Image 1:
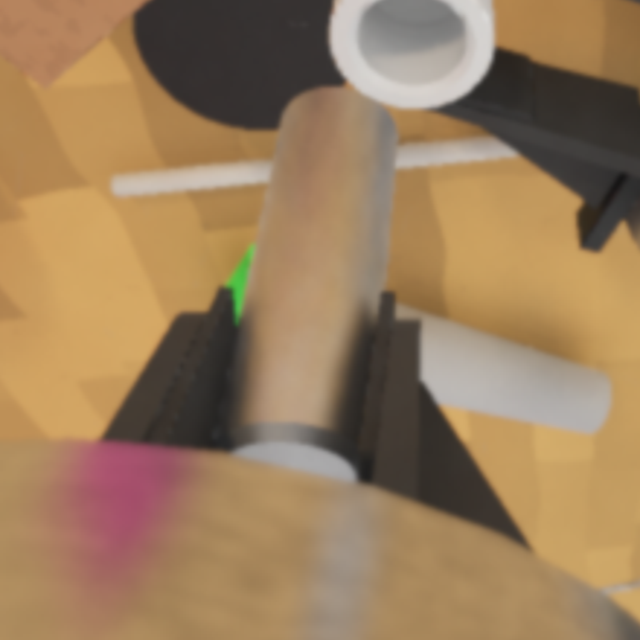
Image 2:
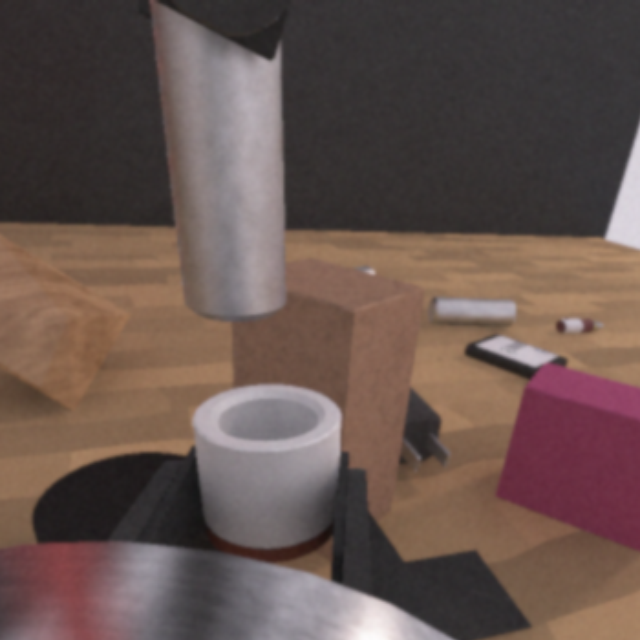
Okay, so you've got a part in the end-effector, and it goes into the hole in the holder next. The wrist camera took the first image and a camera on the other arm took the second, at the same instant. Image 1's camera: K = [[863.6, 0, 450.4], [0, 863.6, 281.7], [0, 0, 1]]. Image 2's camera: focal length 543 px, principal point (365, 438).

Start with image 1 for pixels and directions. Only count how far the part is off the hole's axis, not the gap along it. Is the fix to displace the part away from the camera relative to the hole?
No
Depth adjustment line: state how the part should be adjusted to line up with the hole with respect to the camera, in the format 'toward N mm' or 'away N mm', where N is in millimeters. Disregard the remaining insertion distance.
toward 5 mm
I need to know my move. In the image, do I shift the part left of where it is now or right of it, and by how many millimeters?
Right of it, 10 mm
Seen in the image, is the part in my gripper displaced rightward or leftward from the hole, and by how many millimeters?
Leftward, 10 mm
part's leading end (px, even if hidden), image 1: (340, 127)
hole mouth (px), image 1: (411, 45)
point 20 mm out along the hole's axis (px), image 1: (405, 120)
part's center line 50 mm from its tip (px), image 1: (302, 386)
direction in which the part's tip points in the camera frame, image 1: [0.02, -0.77, 0.63]
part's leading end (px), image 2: (236, 309)
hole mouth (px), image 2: (268, 413)
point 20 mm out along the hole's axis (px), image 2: (264, 311)
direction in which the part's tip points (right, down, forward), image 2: [-0.05, 0.87, 0.49]
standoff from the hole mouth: 17 mm
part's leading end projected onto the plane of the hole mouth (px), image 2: (242, 392)
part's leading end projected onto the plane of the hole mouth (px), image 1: (350, 62)
